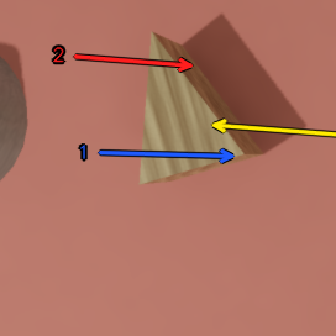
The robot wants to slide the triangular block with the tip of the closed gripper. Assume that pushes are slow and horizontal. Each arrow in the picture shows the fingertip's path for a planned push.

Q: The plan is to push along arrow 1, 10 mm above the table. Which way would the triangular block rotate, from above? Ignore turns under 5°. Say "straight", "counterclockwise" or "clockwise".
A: counterclockwise
